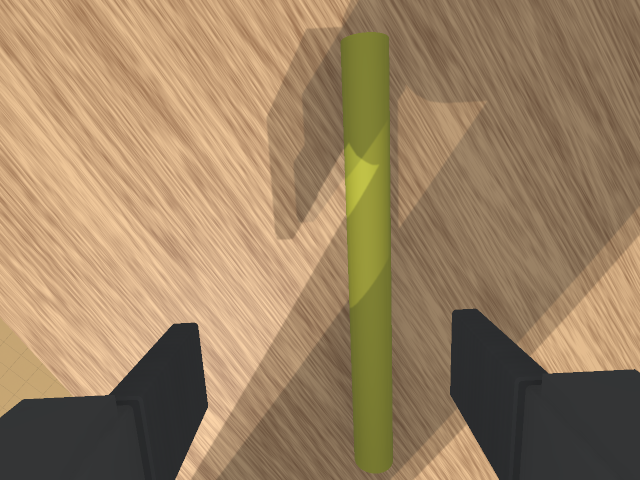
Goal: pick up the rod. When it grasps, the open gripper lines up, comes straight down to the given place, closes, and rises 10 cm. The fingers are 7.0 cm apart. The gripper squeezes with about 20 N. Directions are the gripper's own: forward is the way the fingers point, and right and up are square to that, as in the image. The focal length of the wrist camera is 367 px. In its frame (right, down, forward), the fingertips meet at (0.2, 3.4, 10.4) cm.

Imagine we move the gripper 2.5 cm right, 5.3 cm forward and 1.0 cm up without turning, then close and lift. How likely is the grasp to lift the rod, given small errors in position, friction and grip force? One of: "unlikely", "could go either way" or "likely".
unlikely
